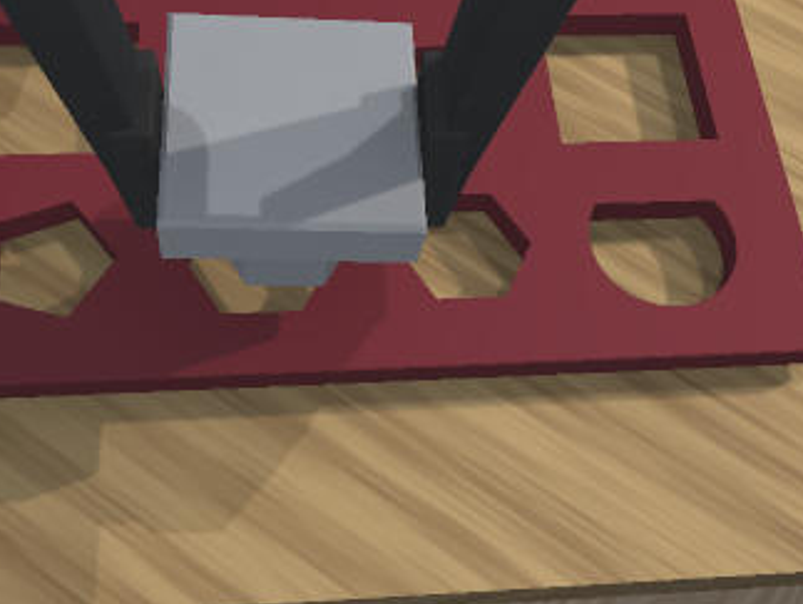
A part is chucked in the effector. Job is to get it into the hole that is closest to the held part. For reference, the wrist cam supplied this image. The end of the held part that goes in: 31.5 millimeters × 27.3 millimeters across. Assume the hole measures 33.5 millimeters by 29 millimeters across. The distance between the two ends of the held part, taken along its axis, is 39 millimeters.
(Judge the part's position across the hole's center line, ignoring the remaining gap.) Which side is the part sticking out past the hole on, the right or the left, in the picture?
right
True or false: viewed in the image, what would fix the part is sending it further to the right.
False
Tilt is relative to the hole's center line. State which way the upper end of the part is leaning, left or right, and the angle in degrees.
Right, 2 degrees
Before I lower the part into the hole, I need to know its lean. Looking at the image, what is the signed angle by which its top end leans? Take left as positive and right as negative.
-2°
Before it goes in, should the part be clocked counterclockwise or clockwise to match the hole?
counterclockwise
